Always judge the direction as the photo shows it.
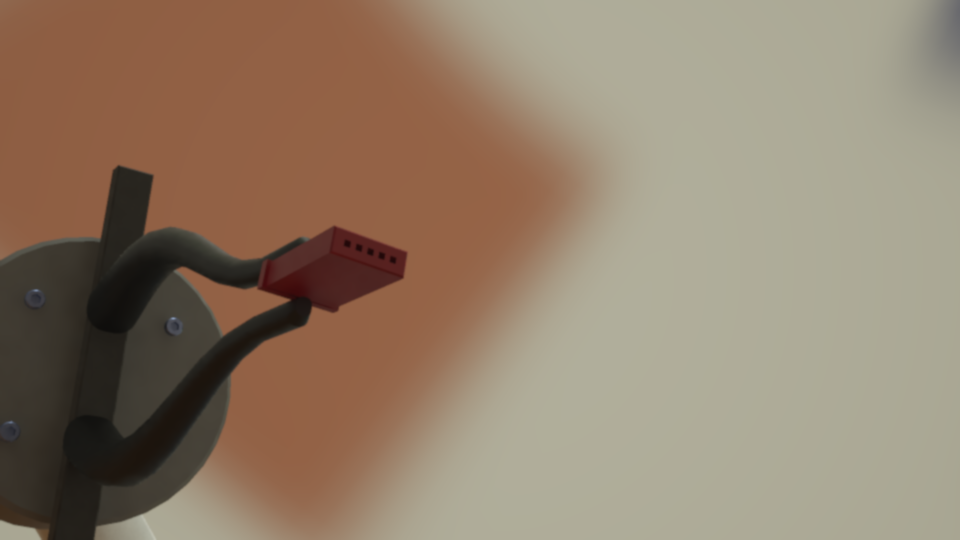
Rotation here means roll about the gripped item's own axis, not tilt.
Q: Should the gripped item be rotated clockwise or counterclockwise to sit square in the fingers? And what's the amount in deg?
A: counterclockwise, 5°

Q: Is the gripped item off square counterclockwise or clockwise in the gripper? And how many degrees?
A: clockwise, 5°
